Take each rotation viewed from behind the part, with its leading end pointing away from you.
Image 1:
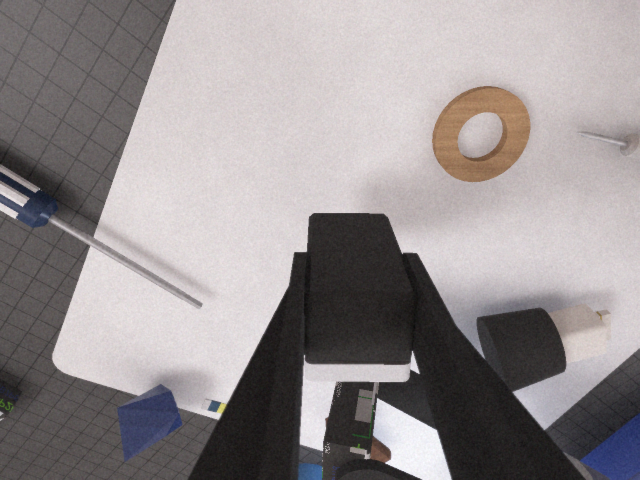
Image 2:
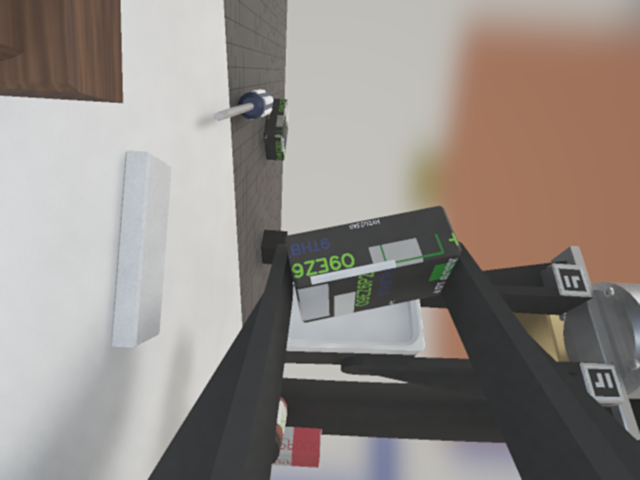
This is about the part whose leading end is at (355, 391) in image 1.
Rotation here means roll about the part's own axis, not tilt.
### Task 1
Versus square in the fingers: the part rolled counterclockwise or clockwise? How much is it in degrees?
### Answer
Counterclockwise, 11.6°
